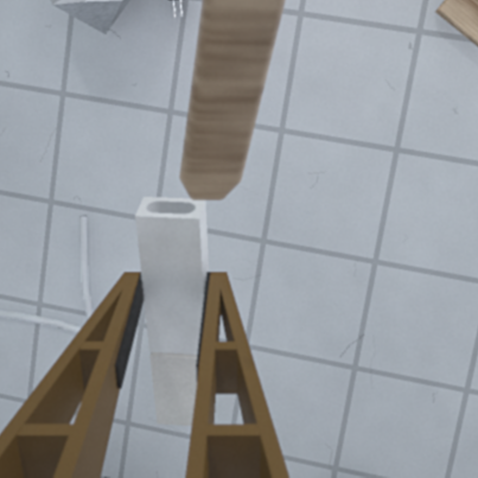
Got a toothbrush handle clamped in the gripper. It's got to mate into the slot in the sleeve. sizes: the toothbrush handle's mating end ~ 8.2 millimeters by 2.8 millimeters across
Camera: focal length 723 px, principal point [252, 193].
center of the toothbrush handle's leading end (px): [207, 195]
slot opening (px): [170, 207]
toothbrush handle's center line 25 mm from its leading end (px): [233, 55]
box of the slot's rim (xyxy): [146, 200, 195, 214]
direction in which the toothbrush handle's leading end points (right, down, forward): [-0.16, 0.59, 0.79]
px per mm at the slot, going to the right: 4.9
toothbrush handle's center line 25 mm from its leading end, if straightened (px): [198, 9]
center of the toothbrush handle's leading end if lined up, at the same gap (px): [161, 78]
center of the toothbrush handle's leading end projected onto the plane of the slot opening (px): [214, 353]
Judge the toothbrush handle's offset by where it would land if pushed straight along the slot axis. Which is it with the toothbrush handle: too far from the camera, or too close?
Too close to the camera, 45 mm.
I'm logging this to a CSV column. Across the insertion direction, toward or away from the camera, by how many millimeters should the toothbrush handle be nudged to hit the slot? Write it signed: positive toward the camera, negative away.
-45
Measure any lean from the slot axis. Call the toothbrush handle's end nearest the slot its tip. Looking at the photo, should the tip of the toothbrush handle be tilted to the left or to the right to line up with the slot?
To the right.
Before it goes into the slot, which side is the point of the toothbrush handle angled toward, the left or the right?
It's angled toward the left.
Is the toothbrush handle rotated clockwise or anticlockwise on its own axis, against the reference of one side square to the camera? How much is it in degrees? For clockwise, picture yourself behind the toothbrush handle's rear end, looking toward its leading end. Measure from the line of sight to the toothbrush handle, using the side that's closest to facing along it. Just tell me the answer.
anticlockwise, 14°
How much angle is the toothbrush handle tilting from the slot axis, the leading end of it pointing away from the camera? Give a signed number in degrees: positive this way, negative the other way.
24
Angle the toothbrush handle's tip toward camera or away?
toward
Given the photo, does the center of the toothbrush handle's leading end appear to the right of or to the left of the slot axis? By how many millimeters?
right, 6 mm
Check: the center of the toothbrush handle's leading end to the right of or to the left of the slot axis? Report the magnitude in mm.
right, 6 mm
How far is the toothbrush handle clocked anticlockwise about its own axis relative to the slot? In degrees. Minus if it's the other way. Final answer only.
15
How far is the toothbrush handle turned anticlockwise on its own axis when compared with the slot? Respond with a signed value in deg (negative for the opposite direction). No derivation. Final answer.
15
